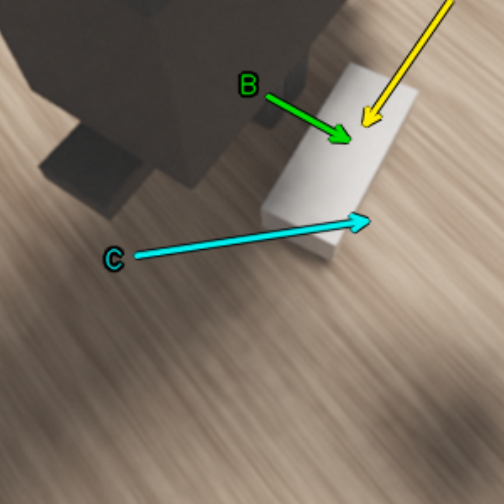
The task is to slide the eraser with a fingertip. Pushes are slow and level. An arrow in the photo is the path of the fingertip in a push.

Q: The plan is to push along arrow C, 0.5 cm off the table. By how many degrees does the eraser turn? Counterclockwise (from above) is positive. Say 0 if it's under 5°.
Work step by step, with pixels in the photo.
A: The push goes from (136, 255) to (366, 221).
In the photo, it goes mostly right.
The center of mass is at (341, 157).
The push's line passes below the center of mass.
Pushing right, below the center of mass, turns it counterclockwise.
Answer: 40
